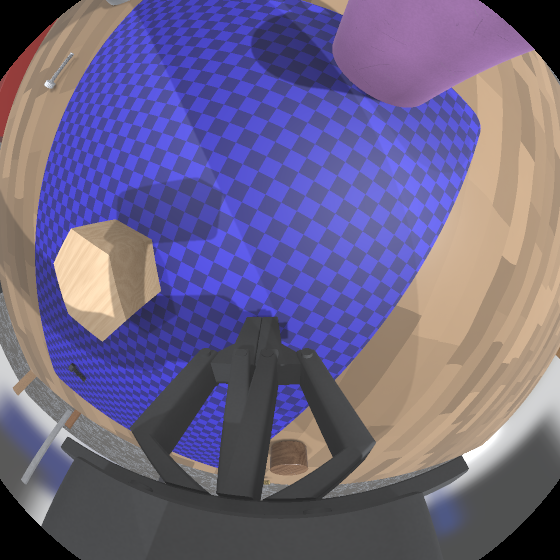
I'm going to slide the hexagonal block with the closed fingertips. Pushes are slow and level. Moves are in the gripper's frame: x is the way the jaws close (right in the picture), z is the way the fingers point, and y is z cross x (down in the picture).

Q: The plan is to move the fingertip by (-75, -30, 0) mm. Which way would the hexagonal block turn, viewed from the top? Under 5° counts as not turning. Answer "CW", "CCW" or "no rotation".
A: no rotation

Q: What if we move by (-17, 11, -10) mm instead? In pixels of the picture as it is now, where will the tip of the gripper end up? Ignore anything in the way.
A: (231, 352)
